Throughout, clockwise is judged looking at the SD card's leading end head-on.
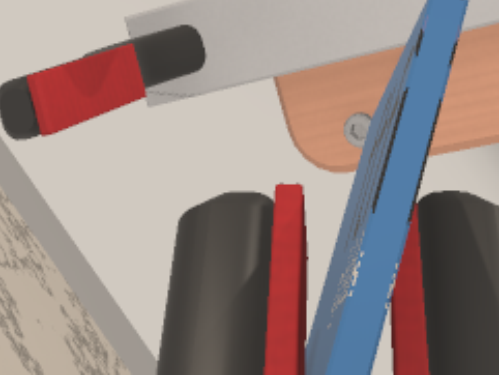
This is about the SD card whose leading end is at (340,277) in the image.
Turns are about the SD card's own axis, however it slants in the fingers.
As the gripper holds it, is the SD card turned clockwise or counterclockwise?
counterclockwise
